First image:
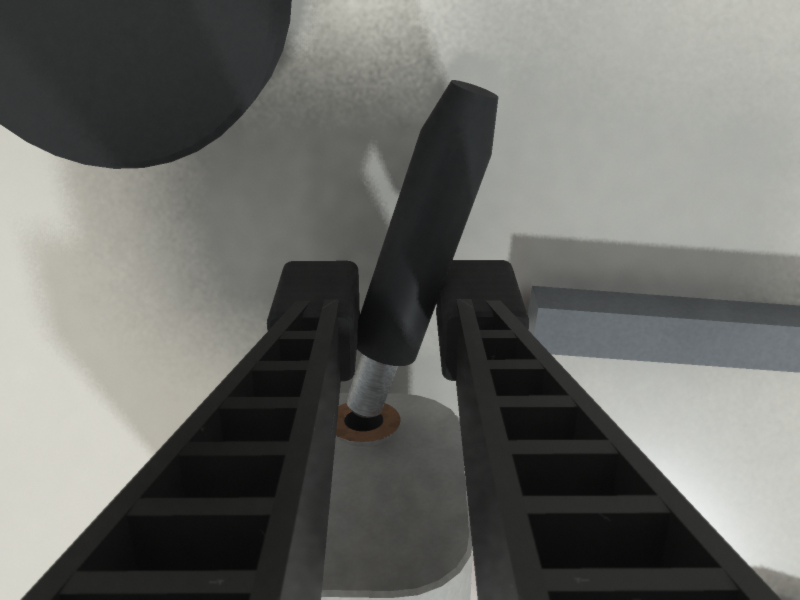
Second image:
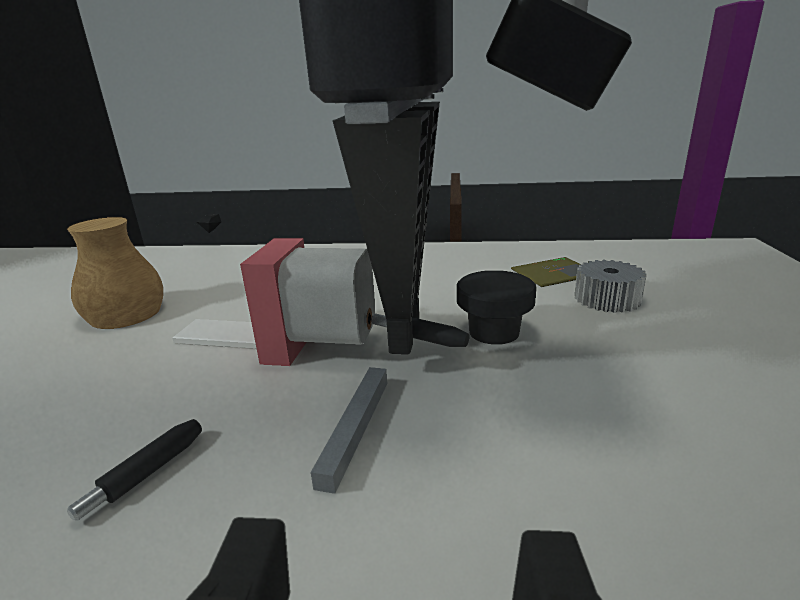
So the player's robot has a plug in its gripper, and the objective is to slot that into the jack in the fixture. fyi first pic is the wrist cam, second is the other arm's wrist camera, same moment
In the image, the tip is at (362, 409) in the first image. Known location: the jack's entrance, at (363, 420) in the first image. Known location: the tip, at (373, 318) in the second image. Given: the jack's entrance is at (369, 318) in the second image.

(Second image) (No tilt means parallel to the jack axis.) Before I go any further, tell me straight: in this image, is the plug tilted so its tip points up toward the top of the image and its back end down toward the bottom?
Yes

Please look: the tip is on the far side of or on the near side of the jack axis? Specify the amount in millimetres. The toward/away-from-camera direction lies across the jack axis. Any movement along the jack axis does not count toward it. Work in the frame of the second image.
0 mm

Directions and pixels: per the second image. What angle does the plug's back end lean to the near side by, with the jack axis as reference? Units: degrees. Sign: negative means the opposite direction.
15

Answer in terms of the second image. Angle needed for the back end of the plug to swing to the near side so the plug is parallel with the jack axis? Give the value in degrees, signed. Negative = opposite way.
-15
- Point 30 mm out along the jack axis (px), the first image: (358, 232)
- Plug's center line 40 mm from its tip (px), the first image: (450, 157)
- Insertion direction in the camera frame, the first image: [0.00, 0.90, 0.44]
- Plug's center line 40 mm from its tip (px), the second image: (448, 335)
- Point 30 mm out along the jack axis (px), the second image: (429, 321)
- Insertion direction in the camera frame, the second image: [-0.98, -0.03, 0.18]
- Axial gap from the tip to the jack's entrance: 2 mm
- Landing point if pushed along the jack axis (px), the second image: (369, 318)
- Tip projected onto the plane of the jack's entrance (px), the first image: (362, 420)
